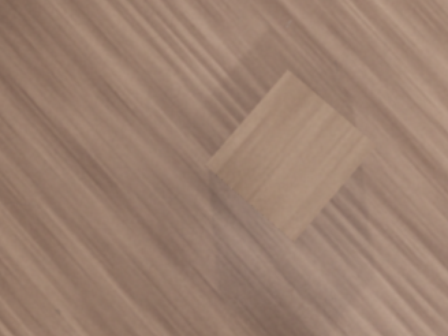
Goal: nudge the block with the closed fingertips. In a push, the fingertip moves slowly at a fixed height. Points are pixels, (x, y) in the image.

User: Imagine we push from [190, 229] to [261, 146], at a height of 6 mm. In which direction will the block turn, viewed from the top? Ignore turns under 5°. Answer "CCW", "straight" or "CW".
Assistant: CW
